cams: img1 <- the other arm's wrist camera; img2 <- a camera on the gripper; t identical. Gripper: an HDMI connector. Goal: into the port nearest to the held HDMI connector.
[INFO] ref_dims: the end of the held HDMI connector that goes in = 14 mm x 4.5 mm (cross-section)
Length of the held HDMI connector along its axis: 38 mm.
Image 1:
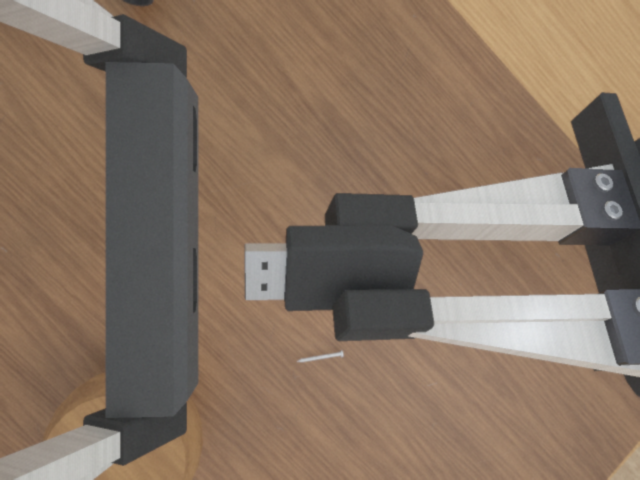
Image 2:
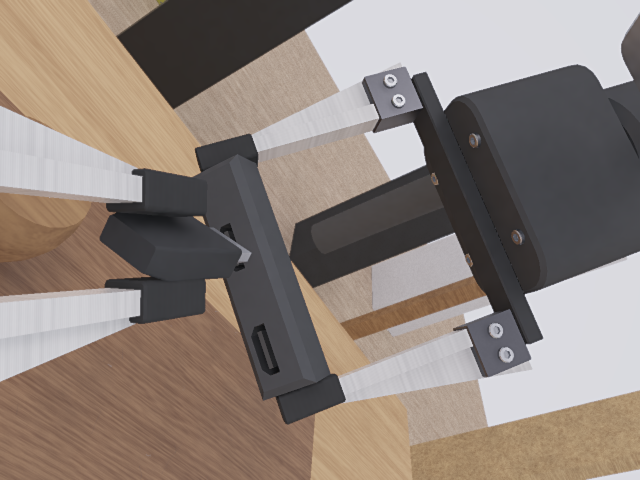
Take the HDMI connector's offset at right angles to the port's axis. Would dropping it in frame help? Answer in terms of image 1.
Yes

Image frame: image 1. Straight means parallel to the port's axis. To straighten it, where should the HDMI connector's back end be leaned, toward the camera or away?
It should be leaned toward the camera.

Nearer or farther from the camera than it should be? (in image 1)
nearer

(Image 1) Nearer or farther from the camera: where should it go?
farther

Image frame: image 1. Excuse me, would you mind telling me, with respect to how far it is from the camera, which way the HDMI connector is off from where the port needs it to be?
Too near the camera
